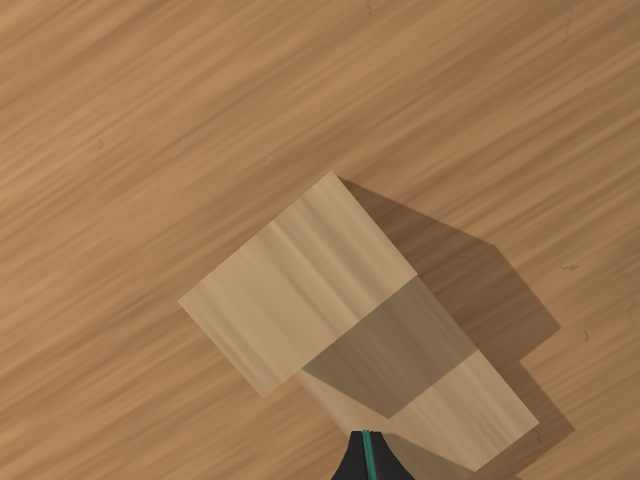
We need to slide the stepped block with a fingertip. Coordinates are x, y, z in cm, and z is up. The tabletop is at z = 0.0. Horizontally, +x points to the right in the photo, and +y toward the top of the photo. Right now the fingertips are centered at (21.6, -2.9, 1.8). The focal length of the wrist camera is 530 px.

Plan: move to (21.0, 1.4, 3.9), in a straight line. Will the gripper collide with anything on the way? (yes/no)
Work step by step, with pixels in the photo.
Path of the gripper's tip: (365, 455) to (347, 324)
Height above the table: 1.8 cm to 3.9 cm
After 3.6 cm, a finger hits the stepped block at (328, 343).
Answer: yes

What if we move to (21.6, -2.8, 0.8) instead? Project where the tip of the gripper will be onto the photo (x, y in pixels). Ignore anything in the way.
(363, 434)

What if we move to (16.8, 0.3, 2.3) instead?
(181, 347)

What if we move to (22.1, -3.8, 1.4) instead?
(382, 478)
